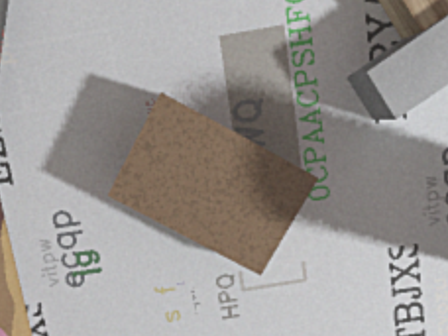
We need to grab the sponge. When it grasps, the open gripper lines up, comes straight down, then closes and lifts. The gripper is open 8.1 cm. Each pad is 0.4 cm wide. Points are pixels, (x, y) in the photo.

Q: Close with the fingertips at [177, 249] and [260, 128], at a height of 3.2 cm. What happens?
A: The fingers miss it, and close on air.
